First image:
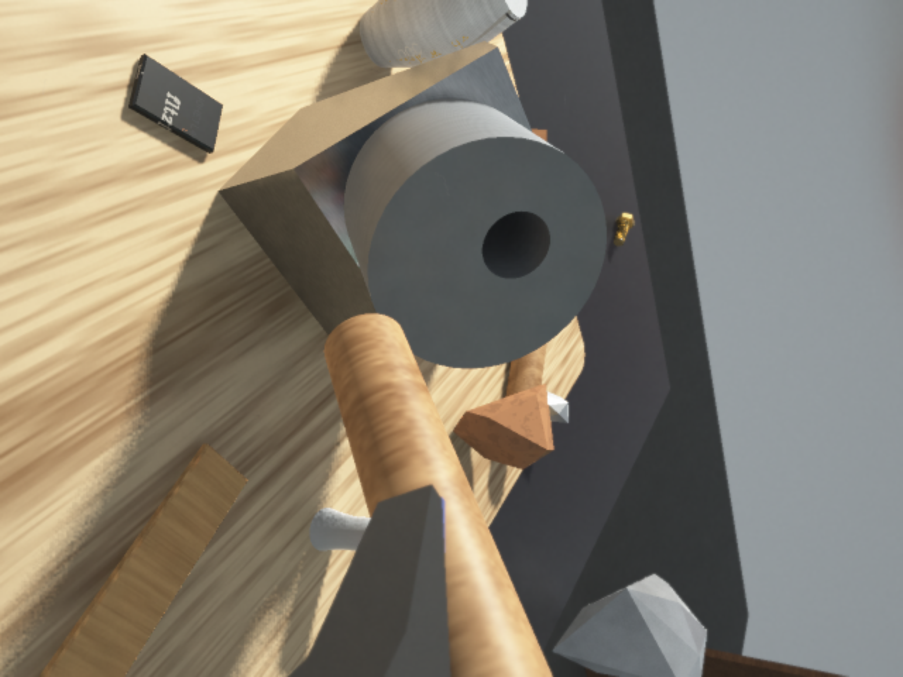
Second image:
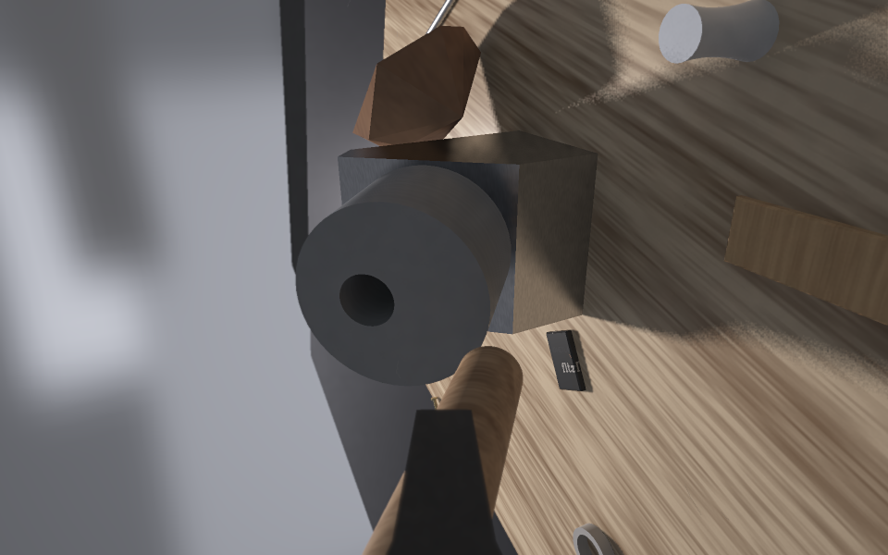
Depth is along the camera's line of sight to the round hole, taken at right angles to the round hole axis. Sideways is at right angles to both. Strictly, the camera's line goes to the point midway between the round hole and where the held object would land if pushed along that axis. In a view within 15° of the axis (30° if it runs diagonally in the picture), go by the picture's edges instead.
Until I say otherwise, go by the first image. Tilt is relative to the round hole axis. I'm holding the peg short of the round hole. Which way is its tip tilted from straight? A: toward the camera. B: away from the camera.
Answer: A
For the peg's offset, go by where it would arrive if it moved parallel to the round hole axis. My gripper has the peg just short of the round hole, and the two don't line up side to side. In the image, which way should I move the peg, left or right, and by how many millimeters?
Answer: Right, 41.7 mm
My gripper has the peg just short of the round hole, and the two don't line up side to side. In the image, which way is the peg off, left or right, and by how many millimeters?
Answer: Left, 41.7 mm
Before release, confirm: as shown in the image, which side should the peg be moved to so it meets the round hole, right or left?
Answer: Right
